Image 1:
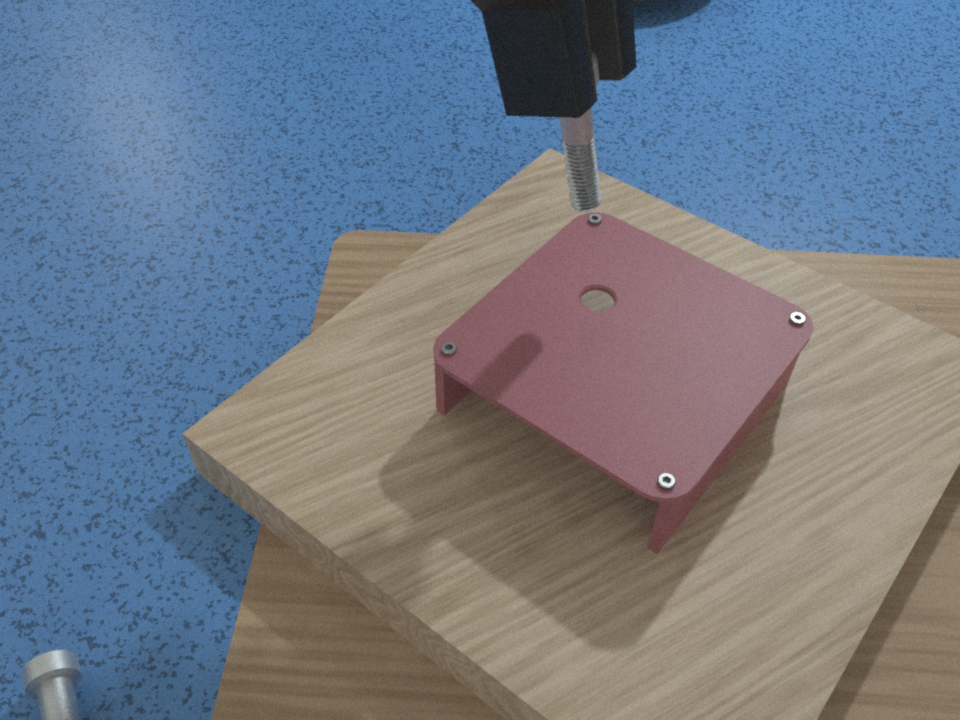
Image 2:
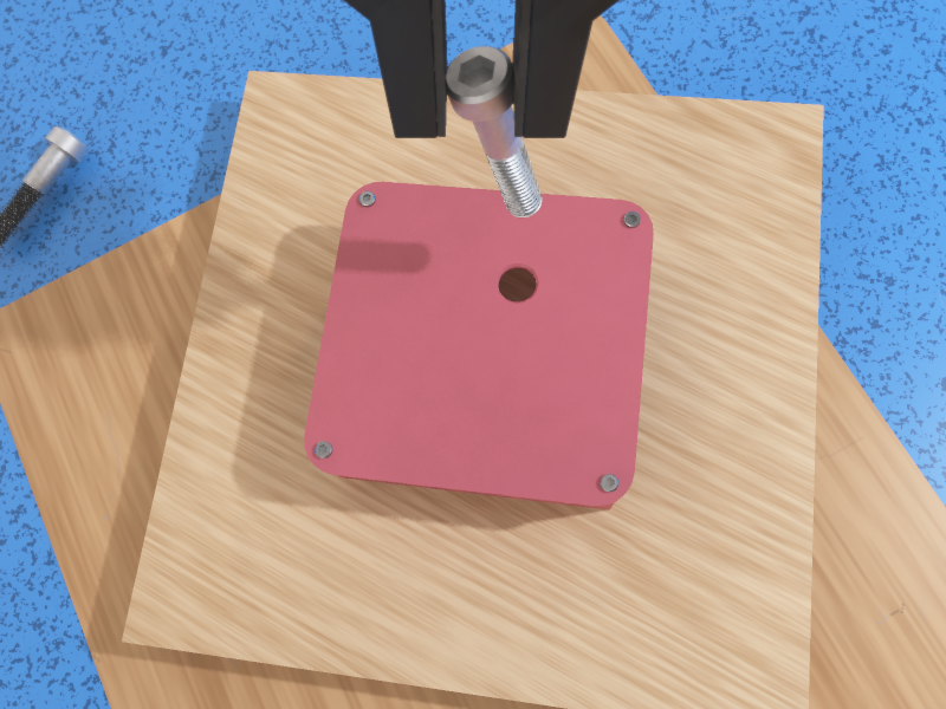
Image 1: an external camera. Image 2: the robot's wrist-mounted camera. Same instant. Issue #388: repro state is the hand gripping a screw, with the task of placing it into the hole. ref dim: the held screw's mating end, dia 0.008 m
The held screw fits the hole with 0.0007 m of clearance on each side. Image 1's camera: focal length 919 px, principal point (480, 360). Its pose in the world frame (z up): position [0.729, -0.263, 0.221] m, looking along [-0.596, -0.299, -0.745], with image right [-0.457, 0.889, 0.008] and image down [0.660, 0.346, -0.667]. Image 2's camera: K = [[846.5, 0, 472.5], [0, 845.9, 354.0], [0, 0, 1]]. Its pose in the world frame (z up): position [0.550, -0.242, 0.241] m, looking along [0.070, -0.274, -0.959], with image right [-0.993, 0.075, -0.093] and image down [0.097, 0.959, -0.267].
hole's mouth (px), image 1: (598, 297)
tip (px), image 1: (585, 202)
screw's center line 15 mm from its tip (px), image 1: (580, 157)
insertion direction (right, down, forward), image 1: [-0.01, 0.67, 0.75]
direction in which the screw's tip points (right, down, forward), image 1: [0.18, 0.60, 0.78]
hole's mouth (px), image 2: (517, 283)
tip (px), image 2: (524, 203)
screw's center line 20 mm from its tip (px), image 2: (504, 148)
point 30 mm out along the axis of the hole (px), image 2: (510, 234)
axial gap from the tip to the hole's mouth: 27.6 mm
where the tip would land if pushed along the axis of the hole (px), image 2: (528, 251)
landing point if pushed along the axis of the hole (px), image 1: (576, 280)
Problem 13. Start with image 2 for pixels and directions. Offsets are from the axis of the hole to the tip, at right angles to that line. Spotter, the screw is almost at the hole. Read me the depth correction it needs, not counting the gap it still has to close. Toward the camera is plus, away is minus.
+8.0 mm
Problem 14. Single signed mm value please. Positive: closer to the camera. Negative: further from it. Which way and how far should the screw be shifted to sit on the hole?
8.0
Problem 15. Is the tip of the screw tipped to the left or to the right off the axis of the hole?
right
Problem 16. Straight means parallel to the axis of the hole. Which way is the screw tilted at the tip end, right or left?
Right
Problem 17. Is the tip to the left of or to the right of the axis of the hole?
right
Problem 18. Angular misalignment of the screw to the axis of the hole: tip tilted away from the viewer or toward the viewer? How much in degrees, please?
7.7 deg toward
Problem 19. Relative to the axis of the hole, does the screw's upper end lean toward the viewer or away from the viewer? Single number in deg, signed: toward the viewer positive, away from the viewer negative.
-7.7
